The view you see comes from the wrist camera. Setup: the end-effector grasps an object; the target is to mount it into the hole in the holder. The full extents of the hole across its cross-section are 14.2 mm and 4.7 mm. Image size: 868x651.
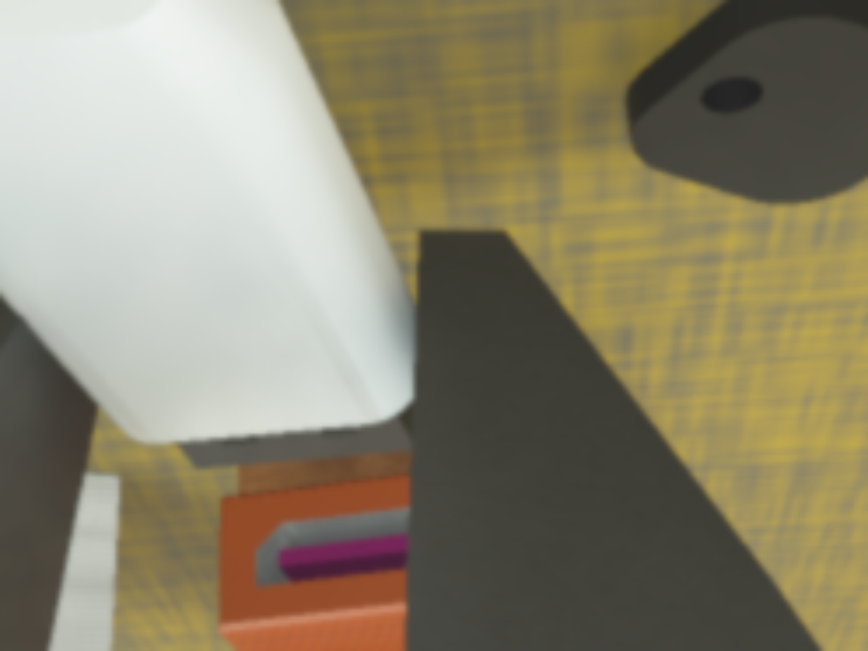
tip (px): [307, 427]
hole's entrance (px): [347, 545]
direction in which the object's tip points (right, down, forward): [0.19, 0.51, 0.84]
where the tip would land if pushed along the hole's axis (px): [388, 553]
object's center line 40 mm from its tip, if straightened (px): [74, 63]

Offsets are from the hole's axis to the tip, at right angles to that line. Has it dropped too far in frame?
Yes

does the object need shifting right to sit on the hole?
no

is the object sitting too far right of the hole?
yes

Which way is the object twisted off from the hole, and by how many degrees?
Clockwise, 2°

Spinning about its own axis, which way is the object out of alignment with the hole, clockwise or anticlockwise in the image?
It's out clockwise.

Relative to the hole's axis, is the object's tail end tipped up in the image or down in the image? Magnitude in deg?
down, 1°

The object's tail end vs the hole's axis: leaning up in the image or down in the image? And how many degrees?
down, 1°
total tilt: 1°
